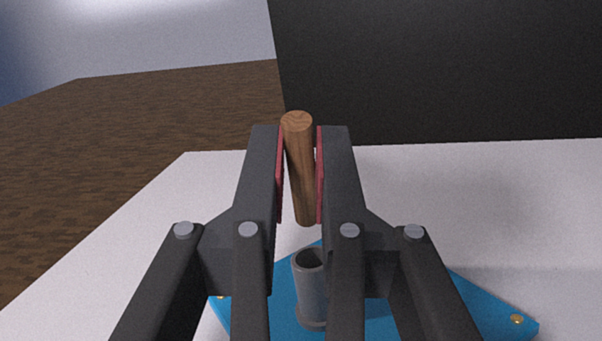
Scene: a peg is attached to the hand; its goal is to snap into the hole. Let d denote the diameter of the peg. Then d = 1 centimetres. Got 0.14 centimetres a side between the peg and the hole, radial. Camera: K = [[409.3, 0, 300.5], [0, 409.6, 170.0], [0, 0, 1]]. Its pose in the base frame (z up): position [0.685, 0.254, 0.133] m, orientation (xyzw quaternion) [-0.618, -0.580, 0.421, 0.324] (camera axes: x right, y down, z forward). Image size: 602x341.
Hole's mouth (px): [311, 257]
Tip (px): [307, 217]
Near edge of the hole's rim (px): [313, 268]
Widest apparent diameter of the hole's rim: 33 px
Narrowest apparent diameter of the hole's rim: 21 px
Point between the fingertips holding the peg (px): [300, 149]
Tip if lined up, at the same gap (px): [308, 240]
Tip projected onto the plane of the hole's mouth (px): [309, 233]
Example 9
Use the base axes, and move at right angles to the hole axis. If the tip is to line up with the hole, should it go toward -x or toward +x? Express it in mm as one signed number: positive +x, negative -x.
16
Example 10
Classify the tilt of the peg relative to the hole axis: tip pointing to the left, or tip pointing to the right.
Left
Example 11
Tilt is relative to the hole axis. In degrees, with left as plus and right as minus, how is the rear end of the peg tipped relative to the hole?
-2°
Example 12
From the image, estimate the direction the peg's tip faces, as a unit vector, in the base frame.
[-0.38, -0.07, -0.92]
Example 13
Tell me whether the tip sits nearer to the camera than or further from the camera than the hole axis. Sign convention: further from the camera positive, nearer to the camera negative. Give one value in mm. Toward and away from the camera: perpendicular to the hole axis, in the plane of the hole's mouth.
16
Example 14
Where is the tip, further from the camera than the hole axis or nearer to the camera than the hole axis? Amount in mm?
16 mm further
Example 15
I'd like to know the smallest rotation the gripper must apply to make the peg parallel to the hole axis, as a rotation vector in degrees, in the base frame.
[4, -22, 0]
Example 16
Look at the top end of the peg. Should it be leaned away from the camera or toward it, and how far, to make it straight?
Away from the camera, 23 degrees
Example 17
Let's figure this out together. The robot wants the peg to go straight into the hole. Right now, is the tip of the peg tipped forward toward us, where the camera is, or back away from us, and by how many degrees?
Back away from us, 23 degrees.
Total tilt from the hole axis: 23°
